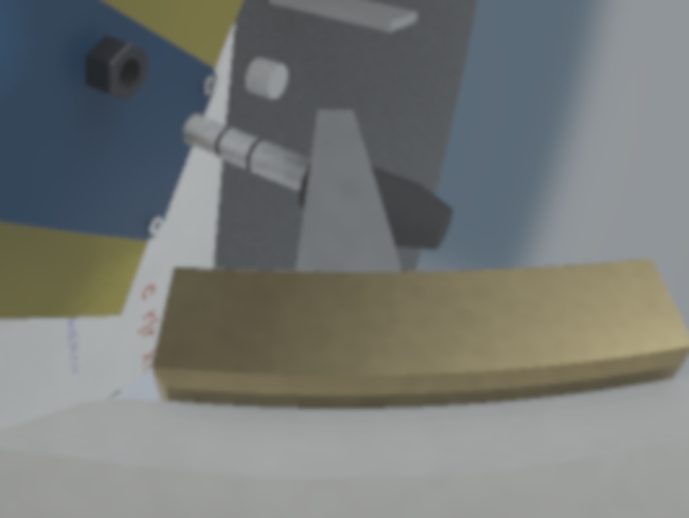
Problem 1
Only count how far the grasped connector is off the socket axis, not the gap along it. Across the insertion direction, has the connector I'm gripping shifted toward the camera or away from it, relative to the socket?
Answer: It has shifted toward the camera.
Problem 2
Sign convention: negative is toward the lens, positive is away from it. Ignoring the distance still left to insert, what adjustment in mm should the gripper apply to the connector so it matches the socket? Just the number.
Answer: 4
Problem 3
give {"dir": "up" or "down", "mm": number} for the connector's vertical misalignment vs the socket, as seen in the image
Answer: {"dir": "down", "mm": 7}
